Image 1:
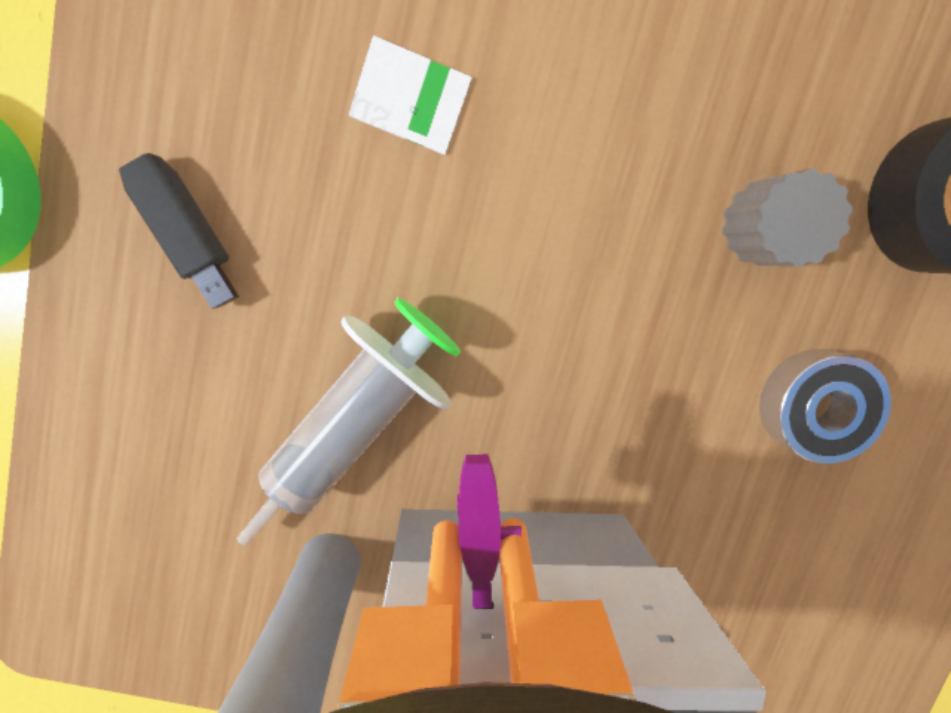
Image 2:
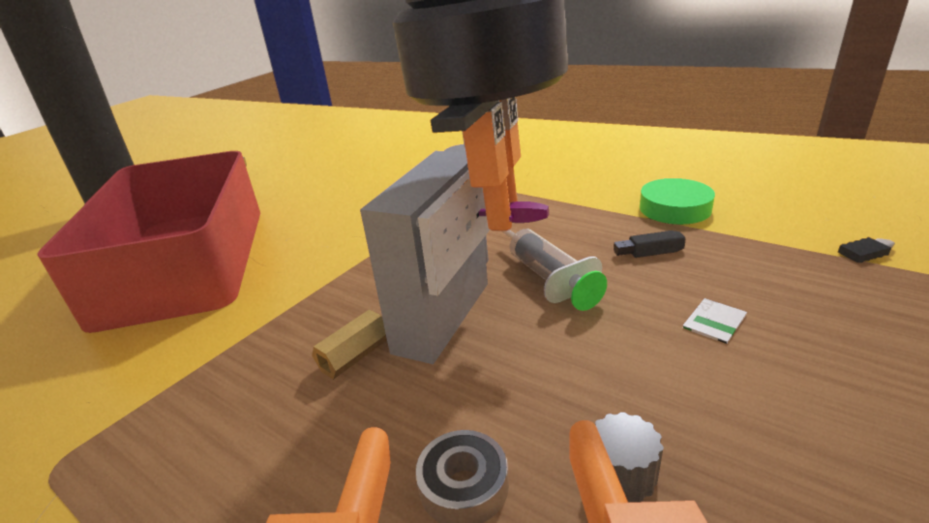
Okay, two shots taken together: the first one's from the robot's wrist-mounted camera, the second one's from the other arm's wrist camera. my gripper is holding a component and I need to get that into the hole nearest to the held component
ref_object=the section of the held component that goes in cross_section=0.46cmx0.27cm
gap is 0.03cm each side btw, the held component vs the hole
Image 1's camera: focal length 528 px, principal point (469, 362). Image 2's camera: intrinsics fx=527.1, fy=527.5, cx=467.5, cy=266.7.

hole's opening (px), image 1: (483, 604)
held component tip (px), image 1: (482, 604)
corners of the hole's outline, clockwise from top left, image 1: (472, 600), (493, 600), (494, 608), (473, 608)
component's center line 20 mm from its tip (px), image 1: (479, 532)
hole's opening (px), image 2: (478, 214)
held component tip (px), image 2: (480, 212)
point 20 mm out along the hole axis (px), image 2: (511, 218)
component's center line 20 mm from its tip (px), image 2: (514, 212)
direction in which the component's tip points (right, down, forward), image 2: [-0.94, -0.03, 0.35]
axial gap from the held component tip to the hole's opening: 1.1 mm
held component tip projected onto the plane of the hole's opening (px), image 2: (478, 212)
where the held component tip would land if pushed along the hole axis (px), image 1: (482, 607)
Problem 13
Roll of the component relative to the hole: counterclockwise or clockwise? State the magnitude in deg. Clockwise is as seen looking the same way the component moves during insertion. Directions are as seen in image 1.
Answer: Unclear from this view: somewhere between 27° clockwise and 2° counterclockwise. A closer look or another angle would help.
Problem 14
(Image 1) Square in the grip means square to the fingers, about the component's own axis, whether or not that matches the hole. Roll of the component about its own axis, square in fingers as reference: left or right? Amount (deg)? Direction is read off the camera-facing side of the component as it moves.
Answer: Hard to tell from this view: somewhere between 15° left and 14° right. I'd look again from closer, or from another side.
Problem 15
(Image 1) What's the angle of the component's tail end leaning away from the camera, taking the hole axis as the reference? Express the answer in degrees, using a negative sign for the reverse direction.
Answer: -5
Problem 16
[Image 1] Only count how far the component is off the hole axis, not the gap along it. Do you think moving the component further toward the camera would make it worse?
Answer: Yes
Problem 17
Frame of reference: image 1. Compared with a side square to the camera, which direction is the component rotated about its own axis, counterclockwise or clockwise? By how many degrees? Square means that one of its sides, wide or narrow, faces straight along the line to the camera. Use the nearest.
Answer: Unclear from this view: probably between 22° clockwise and 7° counterclockwise. A closer look or another angle would help.
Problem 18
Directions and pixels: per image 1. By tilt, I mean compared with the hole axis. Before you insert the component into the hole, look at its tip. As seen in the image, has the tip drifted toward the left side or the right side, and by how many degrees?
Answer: The right side, 5 degrees
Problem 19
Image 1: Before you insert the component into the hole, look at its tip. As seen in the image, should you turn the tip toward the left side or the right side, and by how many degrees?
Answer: The left side, 5 degrees
